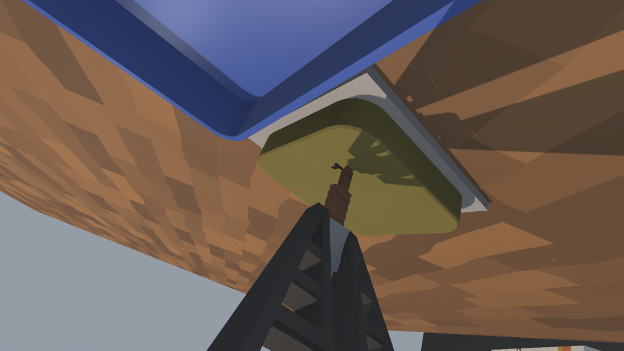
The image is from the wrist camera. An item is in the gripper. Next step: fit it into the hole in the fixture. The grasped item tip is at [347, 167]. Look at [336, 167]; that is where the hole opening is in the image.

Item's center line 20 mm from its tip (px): [332, 218]
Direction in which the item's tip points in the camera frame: [0.28, -0.84, 0.46]
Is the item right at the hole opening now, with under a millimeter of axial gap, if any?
Yes
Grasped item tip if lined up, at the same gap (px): [336, 167]
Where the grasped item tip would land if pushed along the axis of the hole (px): [347, 166]
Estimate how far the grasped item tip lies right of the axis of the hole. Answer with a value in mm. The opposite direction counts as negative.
+4
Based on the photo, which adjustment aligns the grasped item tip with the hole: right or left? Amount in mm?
Left, 4 mm
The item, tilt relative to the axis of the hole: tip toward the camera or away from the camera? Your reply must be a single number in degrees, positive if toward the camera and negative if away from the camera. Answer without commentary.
0
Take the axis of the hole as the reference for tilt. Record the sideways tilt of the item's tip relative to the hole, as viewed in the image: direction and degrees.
Left, 2°
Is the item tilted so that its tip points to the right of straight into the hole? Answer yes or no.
no
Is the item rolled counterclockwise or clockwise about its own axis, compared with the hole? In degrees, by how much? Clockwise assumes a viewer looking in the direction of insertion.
Hard to tell from this view: somewhere between 24 degrees clockwise and 22 degrees counterclockwise. A closer look or another angle would help.
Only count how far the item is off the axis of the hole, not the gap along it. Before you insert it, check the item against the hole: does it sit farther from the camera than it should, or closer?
Closer
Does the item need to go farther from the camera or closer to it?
Farther from the camera, by 3 mm.
